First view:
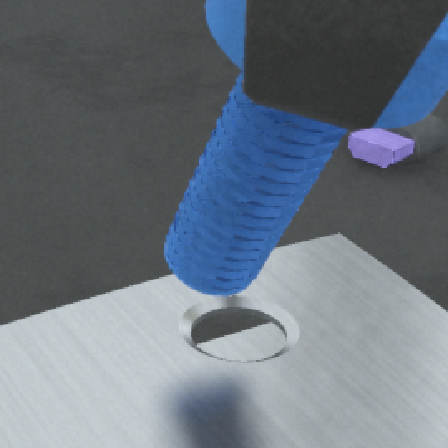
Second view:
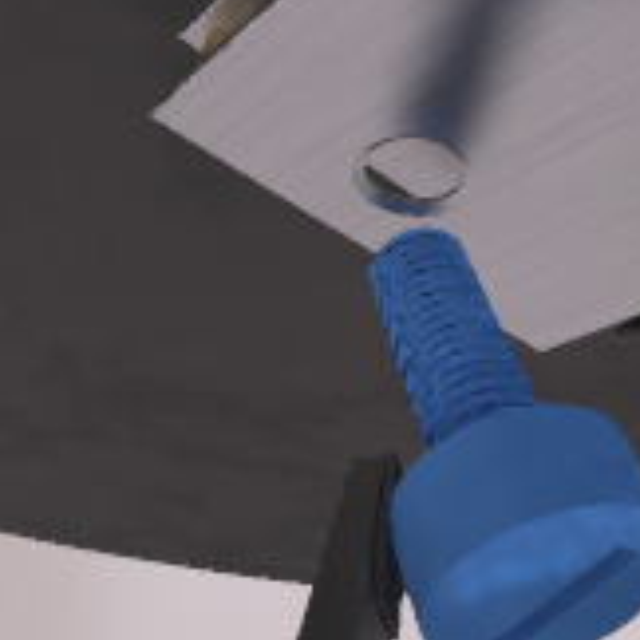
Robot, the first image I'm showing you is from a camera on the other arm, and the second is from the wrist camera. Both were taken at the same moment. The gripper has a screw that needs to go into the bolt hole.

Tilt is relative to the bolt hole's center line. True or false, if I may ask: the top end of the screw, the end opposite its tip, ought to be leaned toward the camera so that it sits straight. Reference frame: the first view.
False
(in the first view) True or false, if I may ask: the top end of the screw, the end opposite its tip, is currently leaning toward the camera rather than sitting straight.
True
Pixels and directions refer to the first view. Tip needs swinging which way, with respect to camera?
Toward the camera.
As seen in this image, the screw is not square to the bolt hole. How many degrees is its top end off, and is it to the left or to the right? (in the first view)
15.8 degrees, to the right
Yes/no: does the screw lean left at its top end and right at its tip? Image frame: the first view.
no
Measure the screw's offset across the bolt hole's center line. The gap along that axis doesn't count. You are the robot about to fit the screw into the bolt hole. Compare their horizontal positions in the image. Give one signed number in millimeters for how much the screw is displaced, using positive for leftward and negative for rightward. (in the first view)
+5.5 mm
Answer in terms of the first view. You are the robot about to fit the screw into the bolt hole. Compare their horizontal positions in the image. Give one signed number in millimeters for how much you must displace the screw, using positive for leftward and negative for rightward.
-5.5 mm
